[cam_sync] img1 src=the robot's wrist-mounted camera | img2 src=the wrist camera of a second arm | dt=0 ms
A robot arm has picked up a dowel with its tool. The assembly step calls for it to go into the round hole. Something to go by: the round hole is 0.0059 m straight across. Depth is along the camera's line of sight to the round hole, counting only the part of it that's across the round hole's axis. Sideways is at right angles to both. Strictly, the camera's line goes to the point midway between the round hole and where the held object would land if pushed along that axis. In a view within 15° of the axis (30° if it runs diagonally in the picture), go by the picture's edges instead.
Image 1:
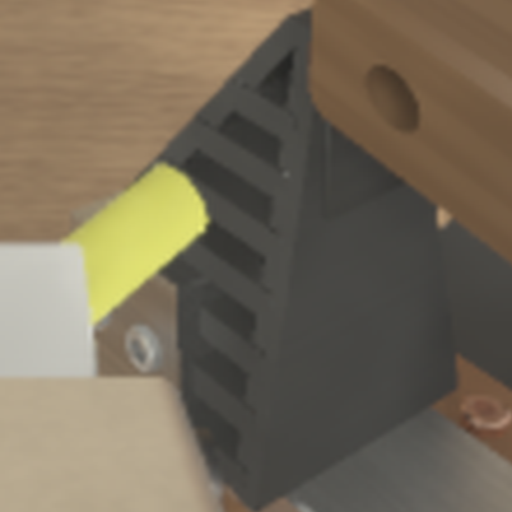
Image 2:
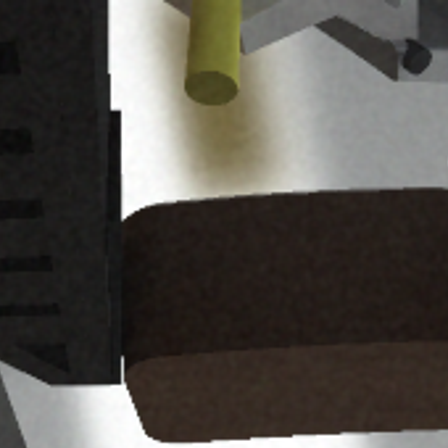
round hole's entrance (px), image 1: (392, 98)
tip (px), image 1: (178, 198)
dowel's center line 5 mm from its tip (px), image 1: (134, 235)
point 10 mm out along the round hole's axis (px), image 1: (308, 149)
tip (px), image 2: (211, 88)
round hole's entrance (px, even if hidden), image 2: (245, 245)
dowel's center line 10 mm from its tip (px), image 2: (214, 29)
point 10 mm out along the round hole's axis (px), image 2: (236, 165)
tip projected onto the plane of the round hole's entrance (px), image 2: (228, 252)
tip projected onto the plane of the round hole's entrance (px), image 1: (378, 79)
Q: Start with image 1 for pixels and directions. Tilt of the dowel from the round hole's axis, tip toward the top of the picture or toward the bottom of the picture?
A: up
